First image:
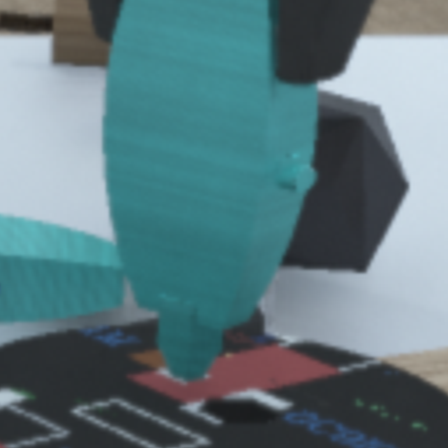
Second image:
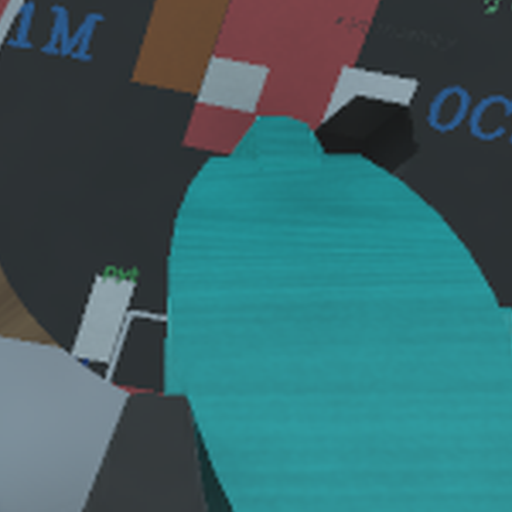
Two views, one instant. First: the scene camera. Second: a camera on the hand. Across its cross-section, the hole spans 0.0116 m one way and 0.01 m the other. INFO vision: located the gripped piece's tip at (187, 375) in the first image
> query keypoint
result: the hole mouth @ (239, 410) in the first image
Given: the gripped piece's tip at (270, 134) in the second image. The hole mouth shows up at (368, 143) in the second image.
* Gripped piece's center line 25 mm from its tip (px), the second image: (305, 279)
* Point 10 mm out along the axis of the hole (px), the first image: (245, 345)
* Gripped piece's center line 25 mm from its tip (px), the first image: (201, 212)
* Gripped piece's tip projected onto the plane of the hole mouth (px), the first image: (186, 388)
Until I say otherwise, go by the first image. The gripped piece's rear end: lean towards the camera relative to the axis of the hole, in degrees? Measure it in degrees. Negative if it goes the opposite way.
0
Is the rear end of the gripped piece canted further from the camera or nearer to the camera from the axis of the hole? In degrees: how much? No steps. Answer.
0°
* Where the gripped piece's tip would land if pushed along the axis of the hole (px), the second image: (268, 124)
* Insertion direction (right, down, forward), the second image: [0.01, -0.52, 0.85]
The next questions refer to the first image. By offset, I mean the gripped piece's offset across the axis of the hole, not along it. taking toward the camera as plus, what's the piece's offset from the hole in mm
-7.9 mm
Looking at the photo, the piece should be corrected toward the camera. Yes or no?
Yes
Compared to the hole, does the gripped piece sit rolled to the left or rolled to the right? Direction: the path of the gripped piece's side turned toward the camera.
Right
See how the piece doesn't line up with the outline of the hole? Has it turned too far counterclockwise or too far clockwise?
counterclockwise
